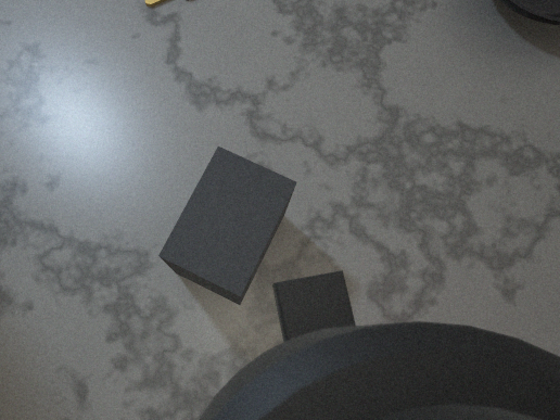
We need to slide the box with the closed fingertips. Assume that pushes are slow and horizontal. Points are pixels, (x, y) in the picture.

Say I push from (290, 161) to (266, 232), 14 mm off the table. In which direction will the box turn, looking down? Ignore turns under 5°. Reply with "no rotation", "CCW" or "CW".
CW
